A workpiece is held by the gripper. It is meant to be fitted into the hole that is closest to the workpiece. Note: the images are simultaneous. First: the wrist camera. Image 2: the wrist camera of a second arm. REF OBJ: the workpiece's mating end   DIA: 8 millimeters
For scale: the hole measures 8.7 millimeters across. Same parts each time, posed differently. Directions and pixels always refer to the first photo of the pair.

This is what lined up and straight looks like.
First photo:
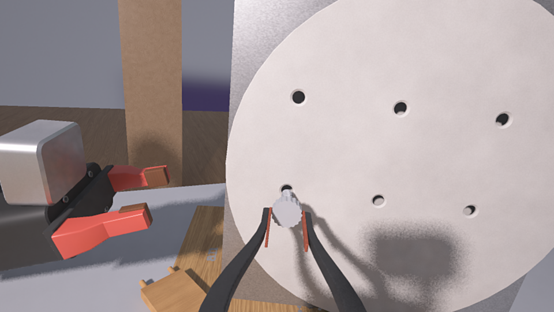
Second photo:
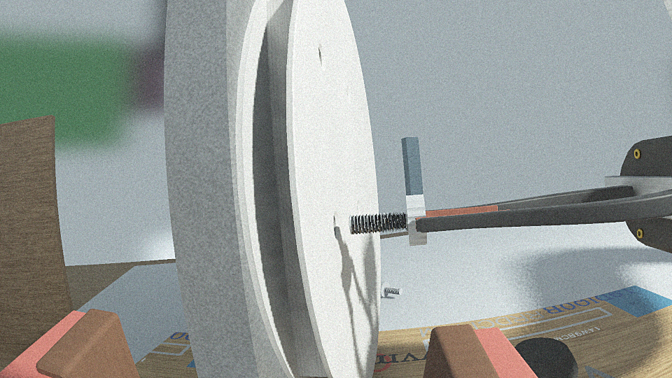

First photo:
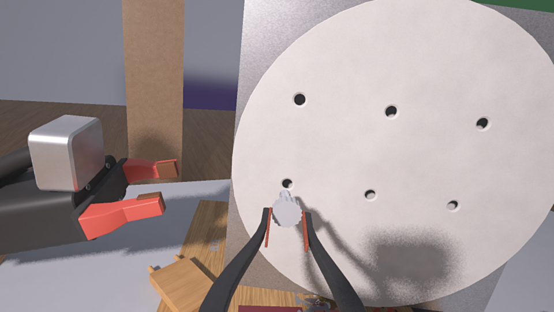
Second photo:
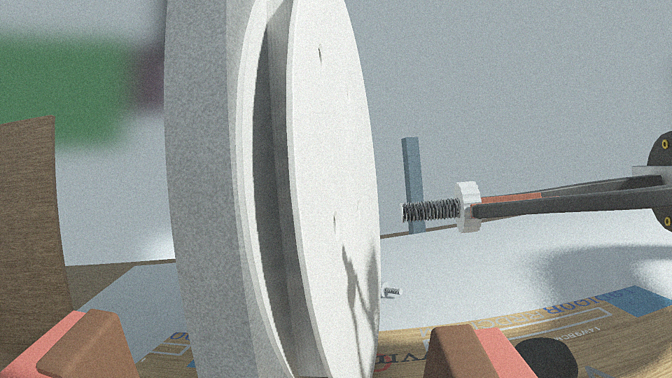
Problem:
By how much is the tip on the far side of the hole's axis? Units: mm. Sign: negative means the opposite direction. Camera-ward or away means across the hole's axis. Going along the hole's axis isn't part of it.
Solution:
-3.7
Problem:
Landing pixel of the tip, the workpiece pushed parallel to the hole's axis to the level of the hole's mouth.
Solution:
(285,180)
